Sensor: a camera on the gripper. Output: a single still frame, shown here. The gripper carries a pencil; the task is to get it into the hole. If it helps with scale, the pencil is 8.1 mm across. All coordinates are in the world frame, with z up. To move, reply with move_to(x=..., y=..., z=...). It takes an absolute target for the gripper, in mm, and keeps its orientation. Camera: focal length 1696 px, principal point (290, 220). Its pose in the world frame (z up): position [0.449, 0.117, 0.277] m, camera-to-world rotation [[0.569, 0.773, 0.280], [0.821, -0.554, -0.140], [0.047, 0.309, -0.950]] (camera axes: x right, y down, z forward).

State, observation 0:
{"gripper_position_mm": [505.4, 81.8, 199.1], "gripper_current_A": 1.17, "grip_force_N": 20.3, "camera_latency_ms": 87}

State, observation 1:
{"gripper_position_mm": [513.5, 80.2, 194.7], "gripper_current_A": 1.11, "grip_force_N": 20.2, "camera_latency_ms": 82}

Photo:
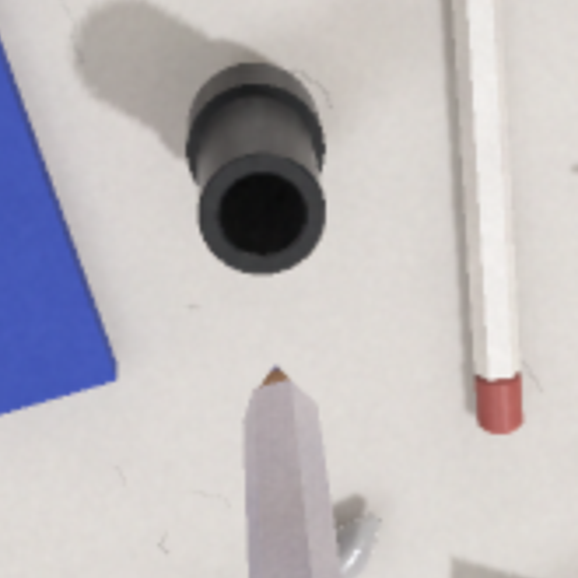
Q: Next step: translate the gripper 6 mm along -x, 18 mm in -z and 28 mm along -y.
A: move_to(x=507.5, y=52.2, z=176.7)
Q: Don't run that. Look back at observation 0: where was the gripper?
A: [505.4, 81.8, 199.1]
